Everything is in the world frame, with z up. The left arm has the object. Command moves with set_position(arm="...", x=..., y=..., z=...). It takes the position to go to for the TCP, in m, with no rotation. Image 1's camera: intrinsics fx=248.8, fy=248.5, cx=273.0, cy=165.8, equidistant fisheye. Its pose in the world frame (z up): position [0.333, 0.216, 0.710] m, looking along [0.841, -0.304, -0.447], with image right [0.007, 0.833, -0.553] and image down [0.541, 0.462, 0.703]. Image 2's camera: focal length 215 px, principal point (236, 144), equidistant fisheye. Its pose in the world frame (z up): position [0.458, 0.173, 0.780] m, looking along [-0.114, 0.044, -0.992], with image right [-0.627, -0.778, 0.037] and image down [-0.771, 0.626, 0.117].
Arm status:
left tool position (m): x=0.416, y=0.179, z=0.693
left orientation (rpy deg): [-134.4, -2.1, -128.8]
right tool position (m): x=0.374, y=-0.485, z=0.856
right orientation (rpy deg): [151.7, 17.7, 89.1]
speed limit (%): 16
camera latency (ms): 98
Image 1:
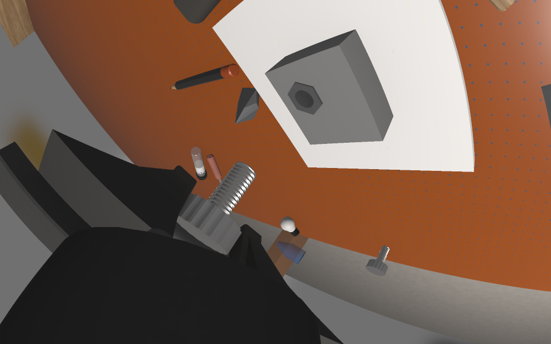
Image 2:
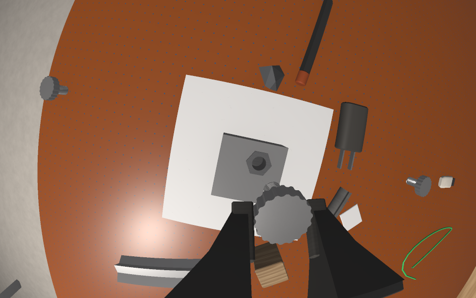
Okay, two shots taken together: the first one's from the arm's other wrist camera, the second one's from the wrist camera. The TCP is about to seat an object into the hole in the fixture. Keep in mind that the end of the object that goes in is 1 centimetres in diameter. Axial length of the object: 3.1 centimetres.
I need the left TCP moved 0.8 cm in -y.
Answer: set_position(arm="left", x=0.416, y=0.171, z=0.693)
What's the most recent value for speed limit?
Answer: 16%
